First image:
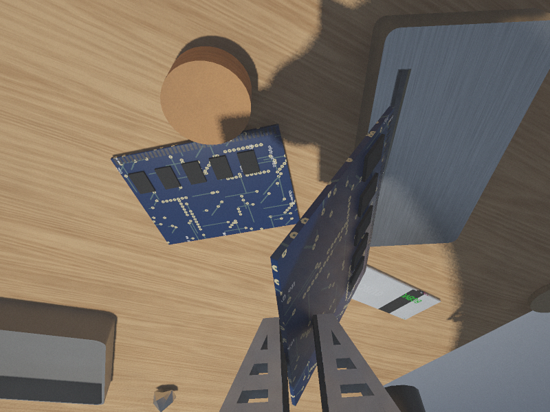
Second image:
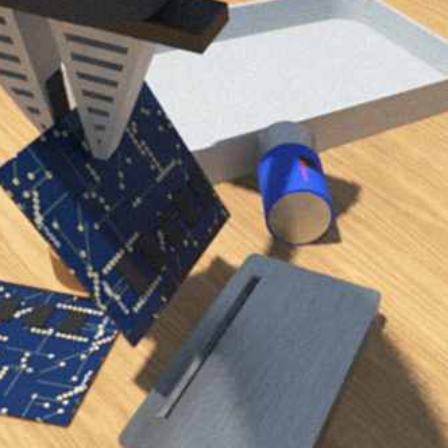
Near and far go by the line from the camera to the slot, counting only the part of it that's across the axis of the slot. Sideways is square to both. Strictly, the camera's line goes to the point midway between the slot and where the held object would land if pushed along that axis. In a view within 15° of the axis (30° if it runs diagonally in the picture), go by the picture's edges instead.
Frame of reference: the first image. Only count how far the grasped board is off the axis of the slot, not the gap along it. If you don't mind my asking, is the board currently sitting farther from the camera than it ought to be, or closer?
closer
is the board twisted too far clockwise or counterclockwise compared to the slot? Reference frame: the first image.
counterclockwise
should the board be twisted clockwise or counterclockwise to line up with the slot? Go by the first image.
clockwise
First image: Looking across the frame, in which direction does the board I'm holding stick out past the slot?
To the left.
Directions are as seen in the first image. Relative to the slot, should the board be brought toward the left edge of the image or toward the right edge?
It should be brought toward the right edge.
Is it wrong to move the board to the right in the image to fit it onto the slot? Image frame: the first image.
No
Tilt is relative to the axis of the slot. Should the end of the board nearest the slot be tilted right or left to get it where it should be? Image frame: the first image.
left
